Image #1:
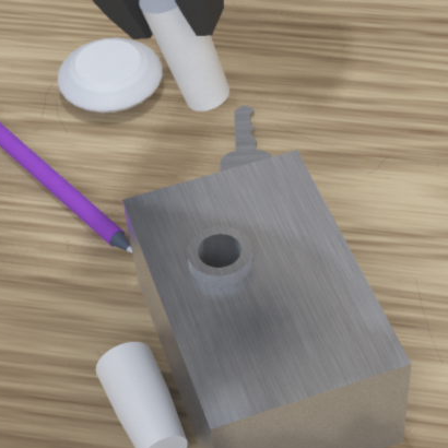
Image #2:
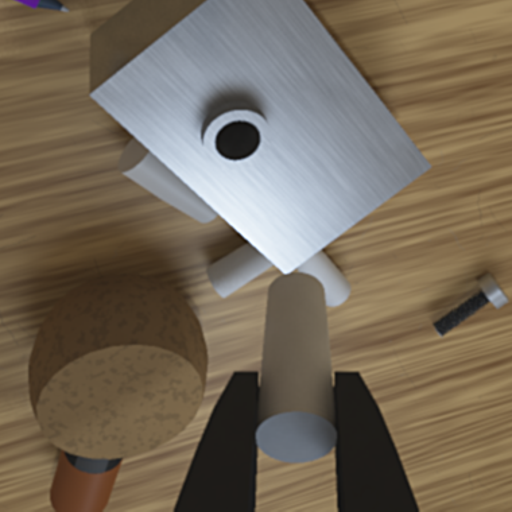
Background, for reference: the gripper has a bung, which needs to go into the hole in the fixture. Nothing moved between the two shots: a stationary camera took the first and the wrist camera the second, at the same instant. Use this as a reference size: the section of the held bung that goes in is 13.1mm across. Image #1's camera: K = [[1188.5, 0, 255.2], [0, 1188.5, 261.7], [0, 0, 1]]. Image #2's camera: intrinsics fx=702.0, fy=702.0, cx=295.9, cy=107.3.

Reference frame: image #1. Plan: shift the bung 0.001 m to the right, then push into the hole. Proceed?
Not yet. That move goes the wrong way. Swing the bung's back end 14 degrees to the right and 4 degrees toward the viewer, pivoting on its tip. Move the bung 0.001 m to the left. Then push it straight in.
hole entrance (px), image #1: (219, 250)
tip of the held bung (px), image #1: (208, 95)
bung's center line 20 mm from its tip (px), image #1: (183, 37)
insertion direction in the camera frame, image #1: [0.04, 0.63, 0.77]
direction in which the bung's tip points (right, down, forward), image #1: [0.28, 0.64, 0.72]
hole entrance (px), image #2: (237, 140)
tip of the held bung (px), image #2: (296, 293)
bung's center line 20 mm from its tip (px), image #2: (296, 372)
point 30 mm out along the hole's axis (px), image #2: (258, 200)
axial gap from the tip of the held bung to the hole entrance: 0.065 m
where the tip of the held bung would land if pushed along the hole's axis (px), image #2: (241, 139)
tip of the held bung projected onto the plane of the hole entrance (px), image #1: (223, 250)
